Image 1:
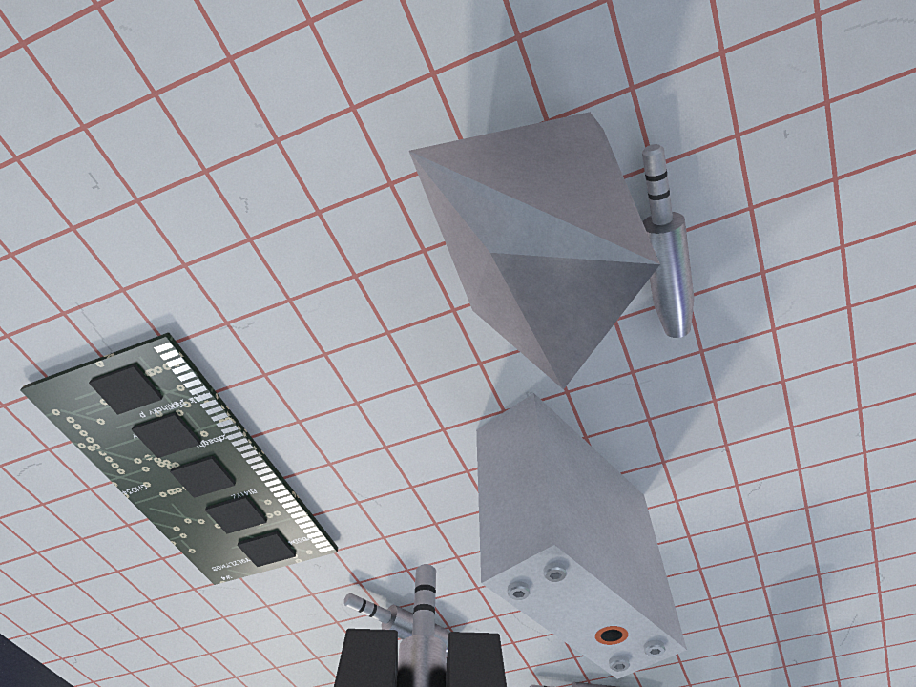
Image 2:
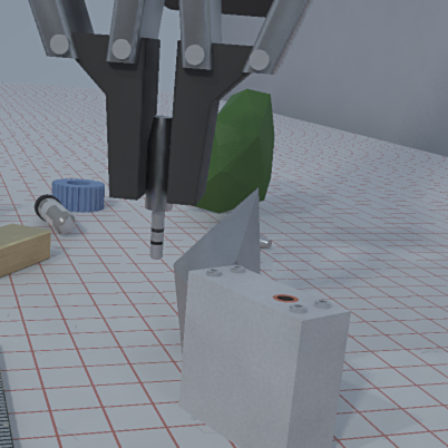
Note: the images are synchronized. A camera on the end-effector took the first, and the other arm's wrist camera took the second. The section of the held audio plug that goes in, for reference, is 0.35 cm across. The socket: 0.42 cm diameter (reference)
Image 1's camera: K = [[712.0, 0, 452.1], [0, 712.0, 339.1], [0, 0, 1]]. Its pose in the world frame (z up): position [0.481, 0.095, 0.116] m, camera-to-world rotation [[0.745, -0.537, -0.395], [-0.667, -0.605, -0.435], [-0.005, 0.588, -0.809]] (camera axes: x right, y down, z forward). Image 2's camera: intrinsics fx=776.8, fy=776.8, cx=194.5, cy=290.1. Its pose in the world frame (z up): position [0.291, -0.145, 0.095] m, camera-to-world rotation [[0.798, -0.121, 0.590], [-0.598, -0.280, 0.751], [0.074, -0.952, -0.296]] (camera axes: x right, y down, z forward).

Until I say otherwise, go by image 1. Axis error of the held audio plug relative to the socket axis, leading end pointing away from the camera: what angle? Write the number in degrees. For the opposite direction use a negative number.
-3

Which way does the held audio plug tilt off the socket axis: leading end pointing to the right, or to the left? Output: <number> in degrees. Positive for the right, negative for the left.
1

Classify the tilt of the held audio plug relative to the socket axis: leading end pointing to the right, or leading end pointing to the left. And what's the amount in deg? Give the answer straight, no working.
1° right

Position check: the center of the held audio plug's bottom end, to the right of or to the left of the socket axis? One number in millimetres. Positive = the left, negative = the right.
32.1

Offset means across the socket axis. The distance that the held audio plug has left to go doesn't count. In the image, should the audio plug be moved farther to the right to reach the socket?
Yes

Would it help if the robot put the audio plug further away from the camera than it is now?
Yes
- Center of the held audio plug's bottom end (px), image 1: (426, 568)
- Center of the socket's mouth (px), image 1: (611, 635)
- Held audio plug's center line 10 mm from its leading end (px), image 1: (423, 622)
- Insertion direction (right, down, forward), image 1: [0.01, -0.59, 0.81]
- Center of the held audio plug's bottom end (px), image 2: (156, 258)
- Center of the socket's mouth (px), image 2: (285, 298)
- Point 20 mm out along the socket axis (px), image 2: (294, 217)
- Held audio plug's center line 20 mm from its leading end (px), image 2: (159, 185)
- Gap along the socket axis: 1.1 mm
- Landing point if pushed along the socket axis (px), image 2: (155, 262)
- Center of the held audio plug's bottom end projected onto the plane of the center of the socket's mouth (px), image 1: (426, 562)
